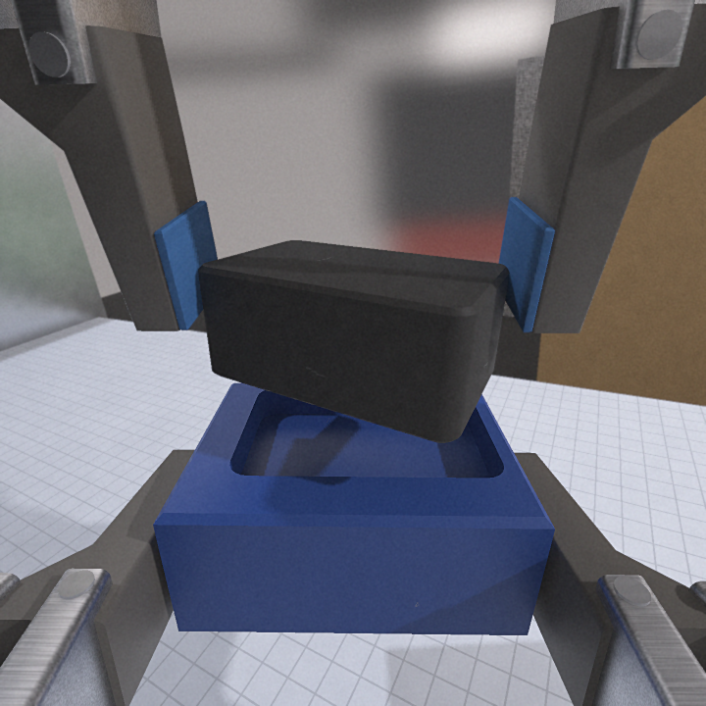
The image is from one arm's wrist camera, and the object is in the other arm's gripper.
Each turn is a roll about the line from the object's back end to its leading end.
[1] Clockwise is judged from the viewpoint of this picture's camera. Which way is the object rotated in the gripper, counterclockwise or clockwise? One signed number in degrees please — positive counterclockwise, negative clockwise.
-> -25
